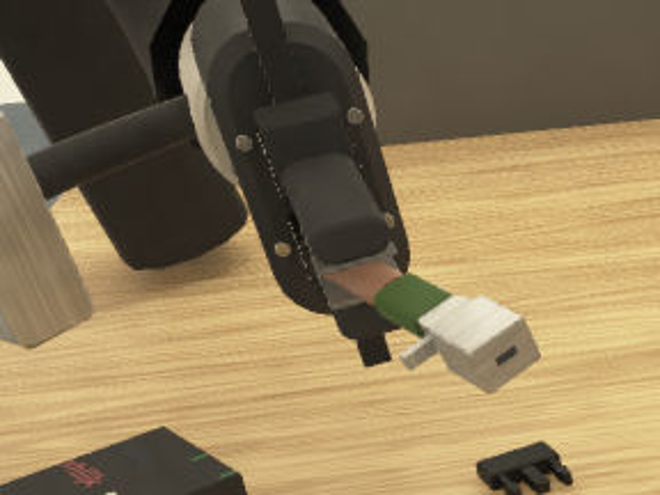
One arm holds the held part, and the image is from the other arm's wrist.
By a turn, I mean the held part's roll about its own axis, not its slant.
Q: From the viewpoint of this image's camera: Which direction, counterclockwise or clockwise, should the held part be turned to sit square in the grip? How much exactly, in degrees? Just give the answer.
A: clockwise, 10°

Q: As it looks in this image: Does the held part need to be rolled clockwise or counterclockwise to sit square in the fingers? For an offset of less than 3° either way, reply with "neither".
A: clockwise

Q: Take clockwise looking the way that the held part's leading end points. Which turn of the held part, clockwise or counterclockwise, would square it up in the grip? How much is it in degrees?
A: counterclockwise, 10°
